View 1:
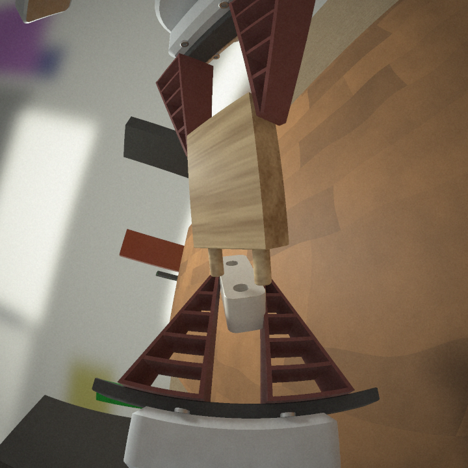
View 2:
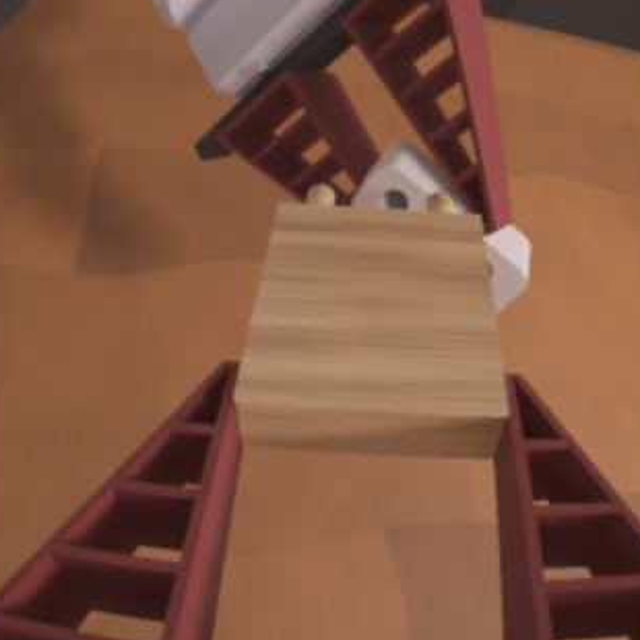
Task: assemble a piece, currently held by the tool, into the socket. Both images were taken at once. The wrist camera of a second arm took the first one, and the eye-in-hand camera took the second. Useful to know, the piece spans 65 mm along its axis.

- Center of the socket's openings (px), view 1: (235, 274)
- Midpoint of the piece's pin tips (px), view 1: (237, 279)
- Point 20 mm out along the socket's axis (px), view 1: (233, 233)
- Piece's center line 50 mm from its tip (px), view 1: (226, 152)
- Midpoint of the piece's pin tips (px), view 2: (379, 197)
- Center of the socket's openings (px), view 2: (438, 237)
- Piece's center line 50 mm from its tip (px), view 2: (372, 361)
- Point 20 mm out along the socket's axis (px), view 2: (424, 280)
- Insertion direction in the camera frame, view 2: [0.25, -0.47, 0.85]
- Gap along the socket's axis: 6 mm
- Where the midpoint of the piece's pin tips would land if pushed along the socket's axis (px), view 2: (385, 186)
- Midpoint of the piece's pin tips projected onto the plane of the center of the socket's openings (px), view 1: (238, 293)

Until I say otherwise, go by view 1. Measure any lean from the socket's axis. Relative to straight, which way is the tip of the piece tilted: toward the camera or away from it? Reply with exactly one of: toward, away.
toward

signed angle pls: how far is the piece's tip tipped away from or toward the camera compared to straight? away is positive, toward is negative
-14°

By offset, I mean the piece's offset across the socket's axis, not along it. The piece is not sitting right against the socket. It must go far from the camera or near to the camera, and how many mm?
Far from the camera, by 17 mm.

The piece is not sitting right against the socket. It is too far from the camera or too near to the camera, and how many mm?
Too near to the camera, by 17 mm.

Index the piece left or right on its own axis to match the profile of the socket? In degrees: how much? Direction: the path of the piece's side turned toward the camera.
Left, 33 deg

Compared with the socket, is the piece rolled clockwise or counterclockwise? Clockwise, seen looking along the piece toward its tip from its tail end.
Counterclockwise

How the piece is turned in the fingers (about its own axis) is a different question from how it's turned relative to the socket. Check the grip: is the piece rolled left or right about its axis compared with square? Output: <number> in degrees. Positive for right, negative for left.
-1

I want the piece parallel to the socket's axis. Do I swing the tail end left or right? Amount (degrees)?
Right, 1 deg

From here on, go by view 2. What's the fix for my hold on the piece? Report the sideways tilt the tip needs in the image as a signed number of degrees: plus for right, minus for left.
13°

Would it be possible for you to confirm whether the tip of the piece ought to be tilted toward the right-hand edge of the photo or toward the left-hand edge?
It ought to be tilted toward the right-hand edge.
